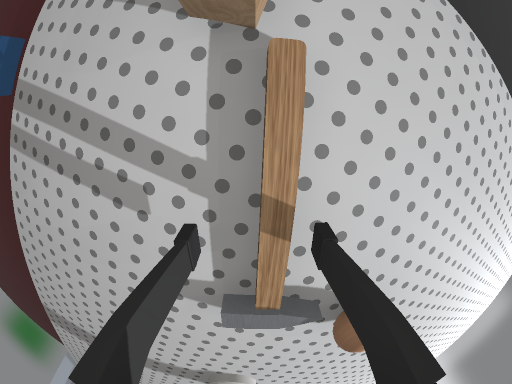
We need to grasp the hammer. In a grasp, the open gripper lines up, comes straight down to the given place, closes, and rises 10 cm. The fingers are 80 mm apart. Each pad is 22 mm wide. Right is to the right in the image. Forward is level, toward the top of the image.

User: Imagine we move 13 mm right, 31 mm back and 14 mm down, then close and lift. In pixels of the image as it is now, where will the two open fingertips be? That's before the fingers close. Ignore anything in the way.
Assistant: (223, 261) and (318, 258)

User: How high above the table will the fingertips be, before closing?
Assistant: 8 mm

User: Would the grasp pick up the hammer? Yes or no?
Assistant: Yes

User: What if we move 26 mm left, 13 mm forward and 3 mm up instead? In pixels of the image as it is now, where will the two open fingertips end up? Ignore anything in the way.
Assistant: (161, 223) and (278, 224)
